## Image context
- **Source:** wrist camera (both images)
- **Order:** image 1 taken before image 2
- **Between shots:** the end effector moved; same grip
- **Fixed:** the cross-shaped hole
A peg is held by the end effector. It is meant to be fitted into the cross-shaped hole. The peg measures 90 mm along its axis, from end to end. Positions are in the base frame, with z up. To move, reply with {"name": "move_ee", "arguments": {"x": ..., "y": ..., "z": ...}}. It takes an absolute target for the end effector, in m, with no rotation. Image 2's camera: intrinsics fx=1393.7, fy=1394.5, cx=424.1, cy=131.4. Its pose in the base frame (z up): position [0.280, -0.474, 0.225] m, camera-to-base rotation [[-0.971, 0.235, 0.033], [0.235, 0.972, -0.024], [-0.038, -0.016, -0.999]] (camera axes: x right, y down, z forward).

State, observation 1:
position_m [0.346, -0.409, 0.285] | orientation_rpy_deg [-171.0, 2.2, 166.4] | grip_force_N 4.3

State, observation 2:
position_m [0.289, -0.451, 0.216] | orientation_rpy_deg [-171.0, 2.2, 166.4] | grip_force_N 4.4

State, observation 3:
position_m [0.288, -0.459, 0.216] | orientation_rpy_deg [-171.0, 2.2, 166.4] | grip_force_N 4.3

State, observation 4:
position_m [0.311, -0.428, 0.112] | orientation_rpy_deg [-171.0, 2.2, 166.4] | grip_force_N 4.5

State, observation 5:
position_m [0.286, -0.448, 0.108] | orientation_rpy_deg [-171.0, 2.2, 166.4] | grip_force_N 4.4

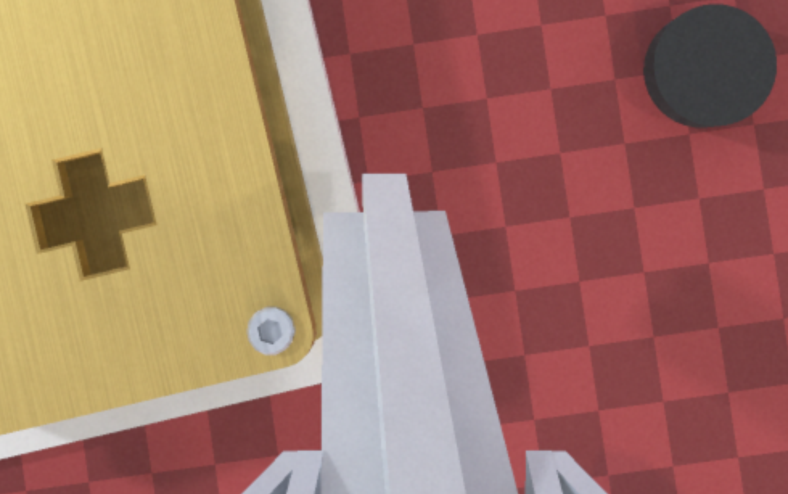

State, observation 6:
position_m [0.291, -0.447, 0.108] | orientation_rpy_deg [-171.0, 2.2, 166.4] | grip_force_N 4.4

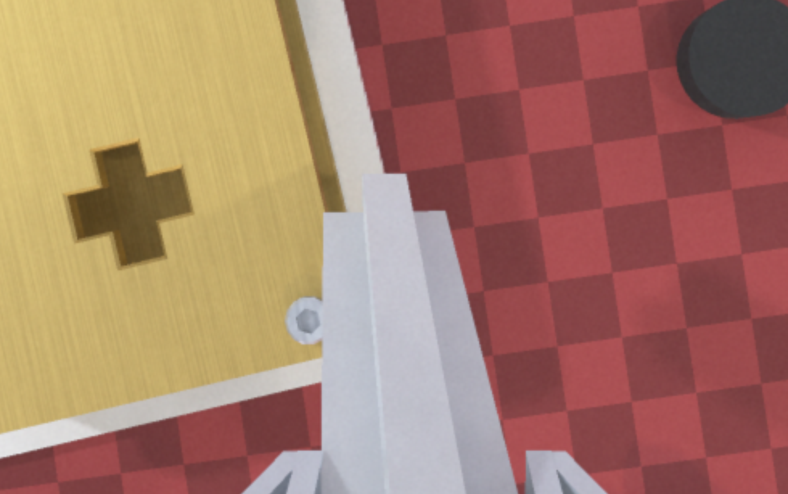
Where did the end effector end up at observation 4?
[0.311, -0.428, 0.112]

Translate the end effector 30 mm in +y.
{"name": "move_ee", "arguments": {"x": 0.291, "y": -0.417, "z": 0.108}}
